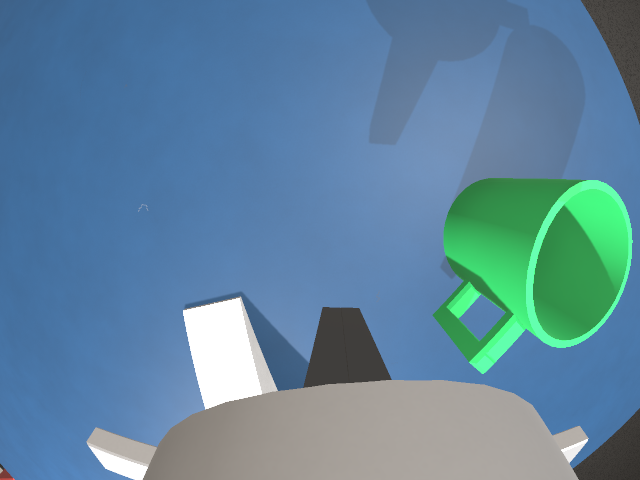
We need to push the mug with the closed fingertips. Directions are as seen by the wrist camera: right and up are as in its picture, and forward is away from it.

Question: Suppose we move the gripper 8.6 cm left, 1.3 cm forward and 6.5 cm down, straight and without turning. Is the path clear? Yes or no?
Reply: Yes
